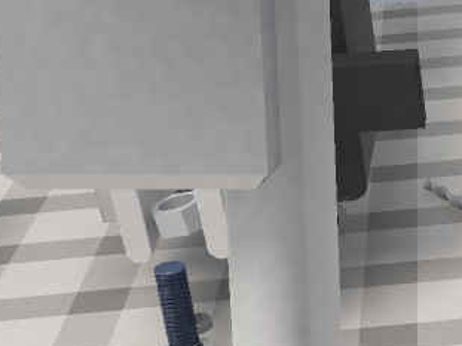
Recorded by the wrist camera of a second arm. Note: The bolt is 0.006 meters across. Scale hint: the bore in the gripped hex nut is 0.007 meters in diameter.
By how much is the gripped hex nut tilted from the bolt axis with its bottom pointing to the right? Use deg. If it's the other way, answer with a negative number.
9

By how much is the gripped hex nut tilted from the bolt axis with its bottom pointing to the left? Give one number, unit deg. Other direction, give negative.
-9

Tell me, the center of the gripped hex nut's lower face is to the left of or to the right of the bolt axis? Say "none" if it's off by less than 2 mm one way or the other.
right

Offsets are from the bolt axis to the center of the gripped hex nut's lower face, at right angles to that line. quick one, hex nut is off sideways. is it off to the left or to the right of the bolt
to the right
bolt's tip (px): (169, 266)
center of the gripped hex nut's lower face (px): (185, 227)
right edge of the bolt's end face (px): (184, 264)
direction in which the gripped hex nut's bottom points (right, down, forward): [0.23, 0.86, 0.45]
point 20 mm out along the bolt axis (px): (149, 165)
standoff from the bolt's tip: 6.0 mm
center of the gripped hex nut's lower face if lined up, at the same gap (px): (163, 237)
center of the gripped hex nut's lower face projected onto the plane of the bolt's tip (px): (190, 256)
